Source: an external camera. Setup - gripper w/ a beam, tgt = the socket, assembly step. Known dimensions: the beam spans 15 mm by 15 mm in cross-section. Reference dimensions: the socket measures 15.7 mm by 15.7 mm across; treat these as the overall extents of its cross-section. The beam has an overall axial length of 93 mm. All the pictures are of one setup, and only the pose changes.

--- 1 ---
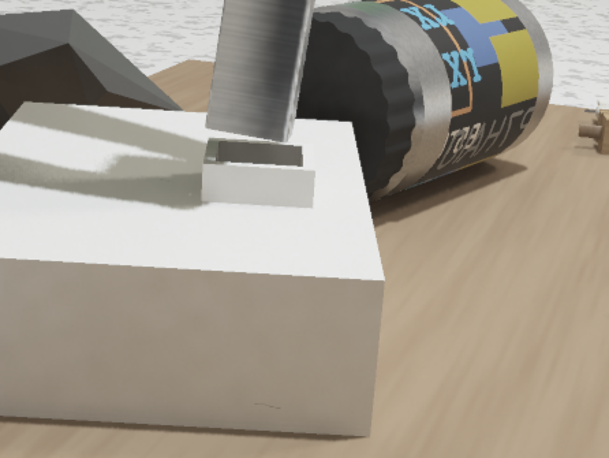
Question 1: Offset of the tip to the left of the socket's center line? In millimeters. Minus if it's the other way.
2.2
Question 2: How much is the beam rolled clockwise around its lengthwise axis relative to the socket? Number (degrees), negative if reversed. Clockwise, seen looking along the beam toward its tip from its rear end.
5
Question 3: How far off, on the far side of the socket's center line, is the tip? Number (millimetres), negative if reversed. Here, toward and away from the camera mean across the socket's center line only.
1.4
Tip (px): [249, 130]

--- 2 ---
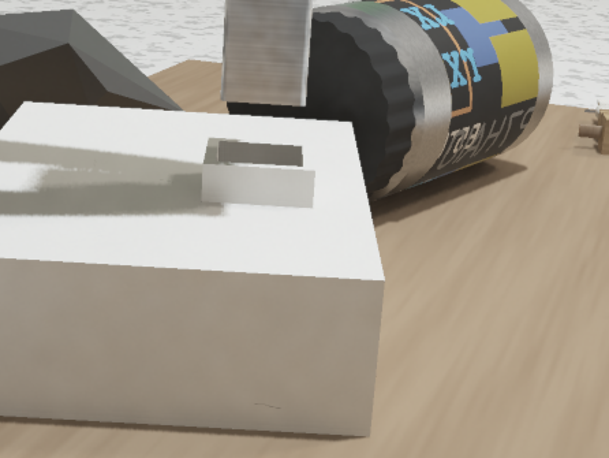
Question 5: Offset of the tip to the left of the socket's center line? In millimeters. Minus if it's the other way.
0.0
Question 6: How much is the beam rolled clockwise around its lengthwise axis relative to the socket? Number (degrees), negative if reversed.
0
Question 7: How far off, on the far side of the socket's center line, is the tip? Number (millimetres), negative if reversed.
0.0
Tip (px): [263, 95]

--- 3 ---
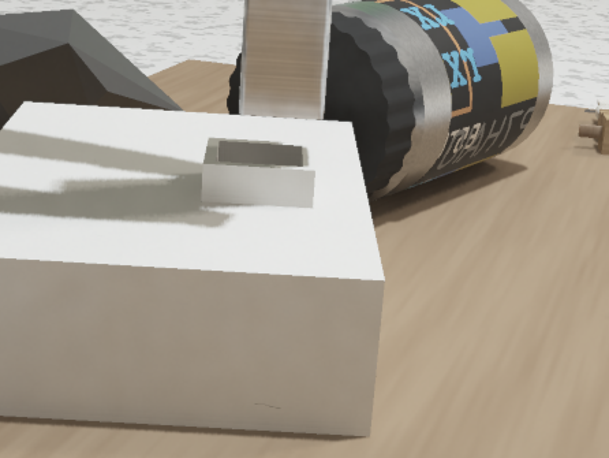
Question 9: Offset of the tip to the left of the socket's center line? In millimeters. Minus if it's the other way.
-3.4
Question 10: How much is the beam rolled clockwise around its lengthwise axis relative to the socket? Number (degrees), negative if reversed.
1
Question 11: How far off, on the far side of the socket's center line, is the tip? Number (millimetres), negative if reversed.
-0.2
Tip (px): [281, 105]
